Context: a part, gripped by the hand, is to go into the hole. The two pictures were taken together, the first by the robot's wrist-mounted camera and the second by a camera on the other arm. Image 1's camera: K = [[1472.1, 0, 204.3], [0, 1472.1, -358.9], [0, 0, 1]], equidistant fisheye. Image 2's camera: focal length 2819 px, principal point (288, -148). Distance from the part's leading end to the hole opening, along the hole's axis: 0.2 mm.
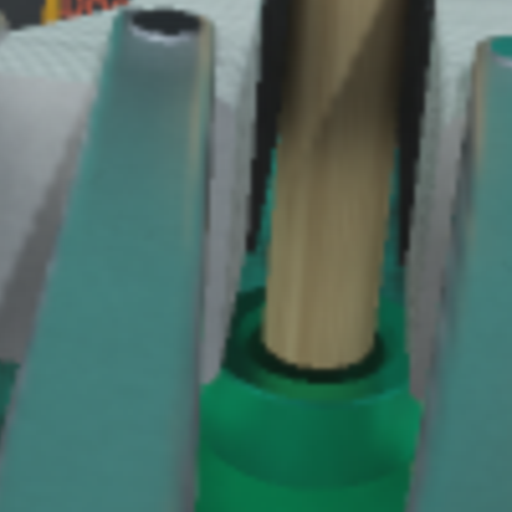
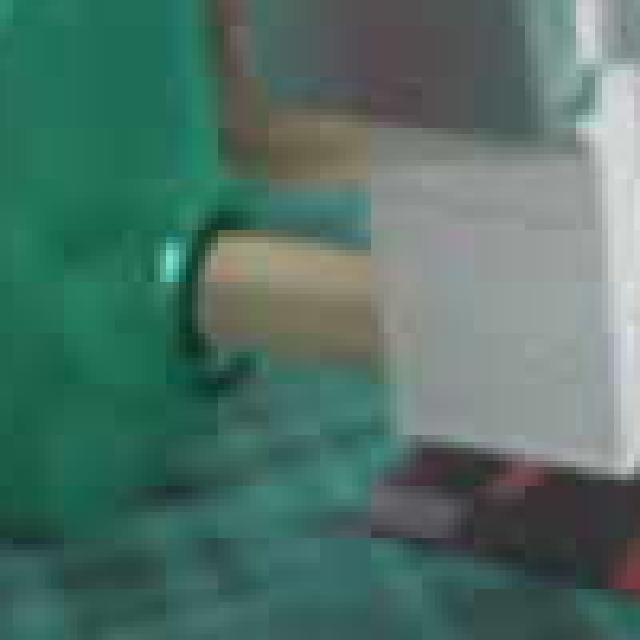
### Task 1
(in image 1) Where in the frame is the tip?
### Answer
(318, 337)
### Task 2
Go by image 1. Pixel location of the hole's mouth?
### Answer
(318, 338)
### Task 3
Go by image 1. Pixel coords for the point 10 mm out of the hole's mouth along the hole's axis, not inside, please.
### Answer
(326, 255)
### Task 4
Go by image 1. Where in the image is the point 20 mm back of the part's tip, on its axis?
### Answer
(334, 166)
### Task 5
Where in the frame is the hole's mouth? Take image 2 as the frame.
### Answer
(222, 289)
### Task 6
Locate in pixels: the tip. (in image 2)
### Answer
(224, 289)
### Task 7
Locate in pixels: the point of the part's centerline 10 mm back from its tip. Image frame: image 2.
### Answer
(316, 305)
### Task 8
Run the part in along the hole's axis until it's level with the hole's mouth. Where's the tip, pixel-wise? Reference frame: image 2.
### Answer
(222, 289)
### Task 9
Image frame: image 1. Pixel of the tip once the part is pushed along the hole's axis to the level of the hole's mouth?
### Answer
(318, 338)
